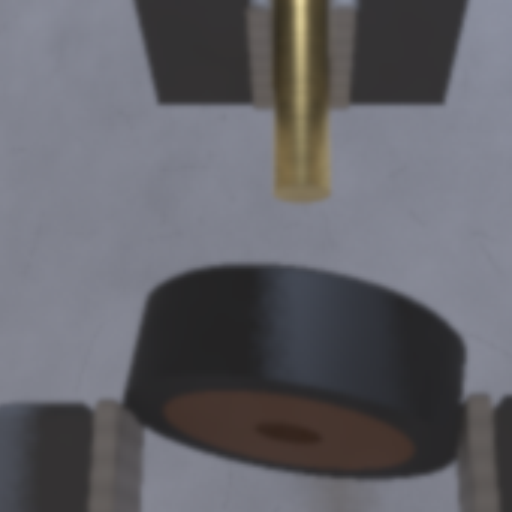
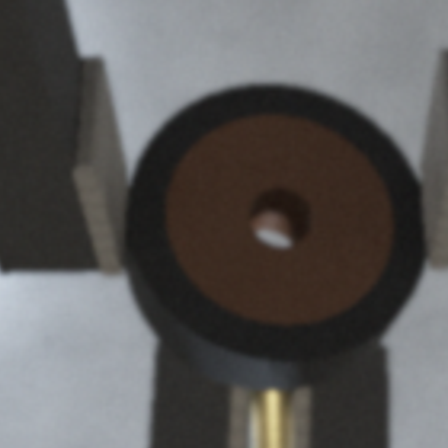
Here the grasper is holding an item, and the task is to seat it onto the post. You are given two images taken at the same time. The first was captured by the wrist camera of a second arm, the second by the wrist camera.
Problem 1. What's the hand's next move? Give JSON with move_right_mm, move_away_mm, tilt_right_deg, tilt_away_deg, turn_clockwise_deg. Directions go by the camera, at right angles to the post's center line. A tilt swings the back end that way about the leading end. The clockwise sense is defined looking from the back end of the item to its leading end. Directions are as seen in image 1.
{"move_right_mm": -0.2, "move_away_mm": 1.3, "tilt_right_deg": 9, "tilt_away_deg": 9, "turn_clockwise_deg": 0}
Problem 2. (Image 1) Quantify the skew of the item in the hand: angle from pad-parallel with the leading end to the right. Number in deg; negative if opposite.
+9
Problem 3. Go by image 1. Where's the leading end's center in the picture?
(305, 329)
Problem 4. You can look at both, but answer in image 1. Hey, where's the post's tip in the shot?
(302, 194)
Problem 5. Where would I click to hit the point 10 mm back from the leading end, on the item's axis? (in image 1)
(290, 422)
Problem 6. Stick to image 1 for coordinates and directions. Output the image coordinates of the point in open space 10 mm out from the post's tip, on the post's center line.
(302, 283)
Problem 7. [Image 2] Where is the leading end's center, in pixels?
(266, 257)
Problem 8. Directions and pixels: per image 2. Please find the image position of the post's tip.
(270, 314)
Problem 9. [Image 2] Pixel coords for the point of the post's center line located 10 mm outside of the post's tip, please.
(269, 272)
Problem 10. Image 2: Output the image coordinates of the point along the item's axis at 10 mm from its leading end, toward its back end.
(279, 221)
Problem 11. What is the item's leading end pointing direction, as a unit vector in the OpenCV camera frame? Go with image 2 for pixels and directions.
[-0.16, 0.33, 0.93]
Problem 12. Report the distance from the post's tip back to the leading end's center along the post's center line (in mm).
15.2 mm
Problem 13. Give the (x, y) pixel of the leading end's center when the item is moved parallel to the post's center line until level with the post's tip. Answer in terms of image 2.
(268, 322)
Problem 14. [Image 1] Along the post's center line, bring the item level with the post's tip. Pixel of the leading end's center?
(304, 190)
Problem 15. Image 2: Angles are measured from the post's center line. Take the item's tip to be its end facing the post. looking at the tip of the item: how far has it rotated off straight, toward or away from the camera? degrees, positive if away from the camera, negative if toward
+10°
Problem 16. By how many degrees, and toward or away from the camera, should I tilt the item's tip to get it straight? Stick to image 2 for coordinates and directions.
10 degrees, toward the camera.
